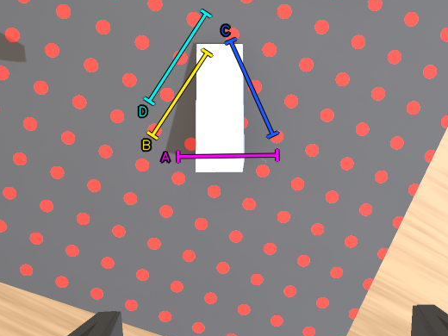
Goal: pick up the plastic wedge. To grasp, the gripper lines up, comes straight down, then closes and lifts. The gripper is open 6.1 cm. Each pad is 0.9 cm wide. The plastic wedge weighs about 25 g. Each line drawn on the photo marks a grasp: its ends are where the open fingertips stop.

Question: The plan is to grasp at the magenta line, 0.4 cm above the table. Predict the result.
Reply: It's held firmly, and lifts cleanly.
